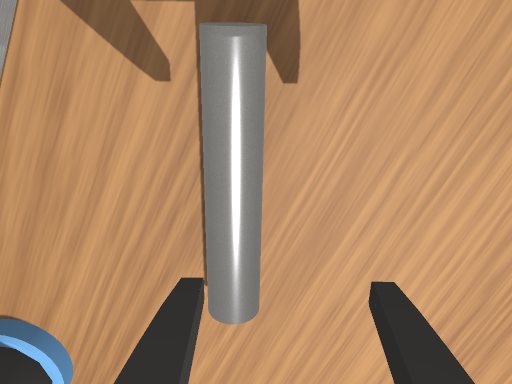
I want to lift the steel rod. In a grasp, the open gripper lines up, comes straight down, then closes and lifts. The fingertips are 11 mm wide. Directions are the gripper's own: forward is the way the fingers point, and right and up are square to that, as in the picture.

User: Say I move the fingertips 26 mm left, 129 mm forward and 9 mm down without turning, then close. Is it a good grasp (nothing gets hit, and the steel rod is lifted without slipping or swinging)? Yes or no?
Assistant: Yes

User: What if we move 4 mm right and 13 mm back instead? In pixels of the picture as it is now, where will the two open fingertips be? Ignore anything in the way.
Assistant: [210, 311] and [390, 315]

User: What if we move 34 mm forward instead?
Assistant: [214, 239] and [352, 242]

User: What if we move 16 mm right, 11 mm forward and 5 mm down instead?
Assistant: [248, 281] and [403, 285]

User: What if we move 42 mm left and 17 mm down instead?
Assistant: [93, 321] and [251, 325]
